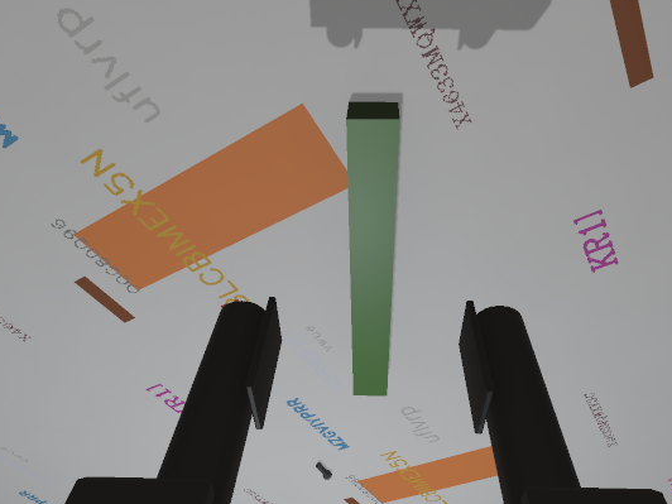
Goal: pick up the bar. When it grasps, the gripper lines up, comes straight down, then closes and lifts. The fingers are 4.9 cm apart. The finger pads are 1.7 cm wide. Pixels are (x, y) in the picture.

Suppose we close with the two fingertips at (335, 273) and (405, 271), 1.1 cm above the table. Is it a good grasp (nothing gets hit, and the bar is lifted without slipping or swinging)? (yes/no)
yes
